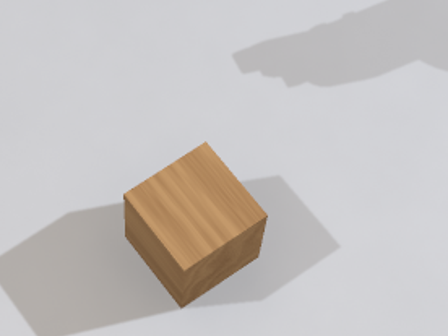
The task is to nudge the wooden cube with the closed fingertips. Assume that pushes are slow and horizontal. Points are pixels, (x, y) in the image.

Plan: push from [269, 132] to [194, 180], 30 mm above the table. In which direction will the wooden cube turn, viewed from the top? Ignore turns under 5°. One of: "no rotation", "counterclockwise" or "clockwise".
counterclockwise
